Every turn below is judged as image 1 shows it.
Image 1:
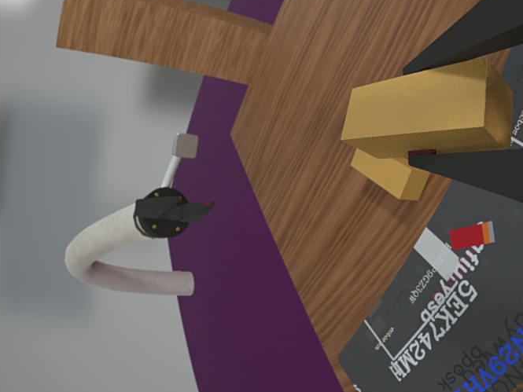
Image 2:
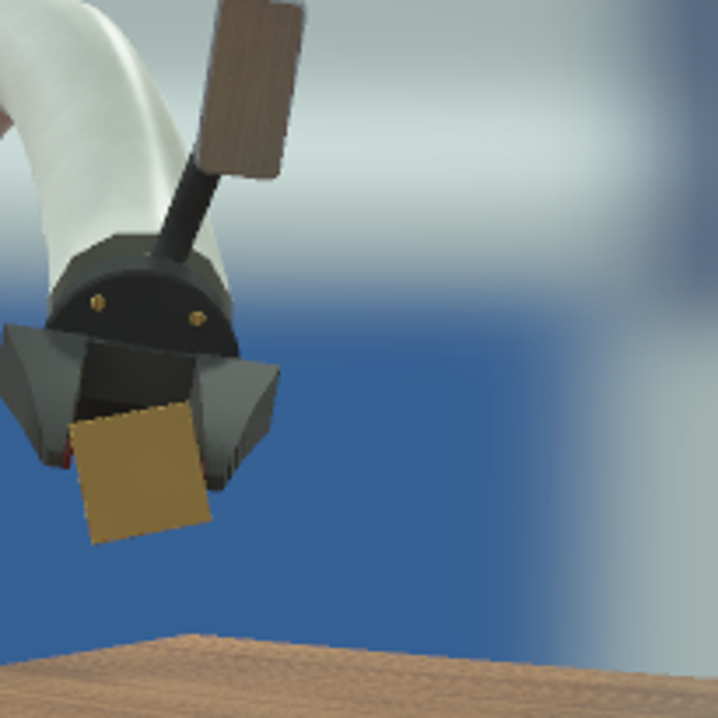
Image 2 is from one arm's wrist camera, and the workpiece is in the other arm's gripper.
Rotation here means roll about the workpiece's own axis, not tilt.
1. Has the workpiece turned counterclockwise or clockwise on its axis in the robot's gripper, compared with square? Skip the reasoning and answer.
clockwise
